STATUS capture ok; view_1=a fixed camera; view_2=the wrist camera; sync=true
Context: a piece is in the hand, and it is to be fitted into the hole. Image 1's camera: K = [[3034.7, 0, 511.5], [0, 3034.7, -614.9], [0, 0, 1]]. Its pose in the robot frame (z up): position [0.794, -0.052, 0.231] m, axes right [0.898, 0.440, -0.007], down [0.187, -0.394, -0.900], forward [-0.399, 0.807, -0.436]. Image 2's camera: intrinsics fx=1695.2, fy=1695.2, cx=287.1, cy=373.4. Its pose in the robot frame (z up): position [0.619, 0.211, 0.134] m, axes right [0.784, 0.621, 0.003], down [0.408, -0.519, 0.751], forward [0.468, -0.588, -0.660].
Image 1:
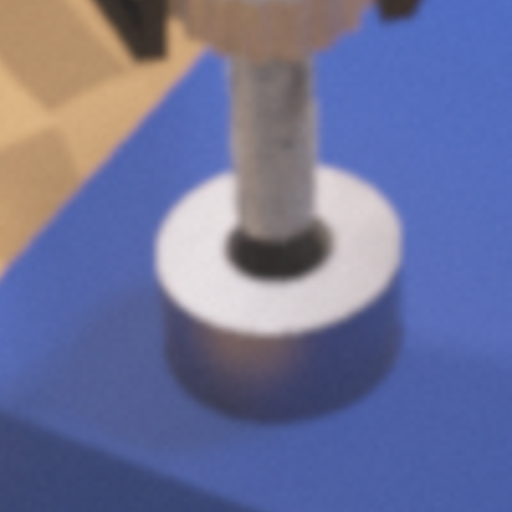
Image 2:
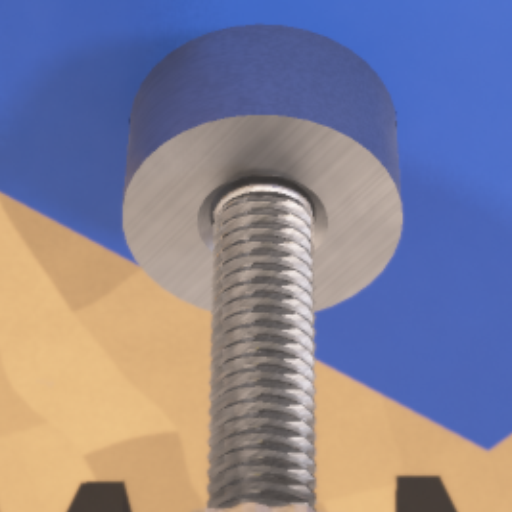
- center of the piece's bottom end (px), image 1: (275, 208)
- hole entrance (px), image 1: (279, 245)
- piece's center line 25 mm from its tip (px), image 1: (271, 24)
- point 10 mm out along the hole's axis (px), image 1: (274, 160)
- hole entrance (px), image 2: (262, 223)
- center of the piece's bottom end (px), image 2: (263, 212)
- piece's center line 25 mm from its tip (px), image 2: (262, 494)
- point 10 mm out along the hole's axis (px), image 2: (261, 313)
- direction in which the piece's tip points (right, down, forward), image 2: [0.00, -0.85, 0.52]
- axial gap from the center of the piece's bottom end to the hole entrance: 1.9 mm
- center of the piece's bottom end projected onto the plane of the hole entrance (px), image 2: (264, 196)
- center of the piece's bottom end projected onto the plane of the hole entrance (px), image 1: (276, 223)
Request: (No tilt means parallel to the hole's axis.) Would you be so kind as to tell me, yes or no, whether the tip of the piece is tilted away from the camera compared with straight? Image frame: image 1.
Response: Yes
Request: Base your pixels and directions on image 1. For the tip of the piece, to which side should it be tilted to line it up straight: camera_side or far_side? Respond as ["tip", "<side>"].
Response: ["tip", "camera_side"]
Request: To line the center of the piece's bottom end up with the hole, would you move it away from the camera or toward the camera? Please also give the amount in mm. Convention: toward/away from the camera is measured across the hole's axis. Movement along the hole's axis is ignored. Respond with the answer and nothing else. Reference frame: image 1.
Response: toward, 2.9 mm
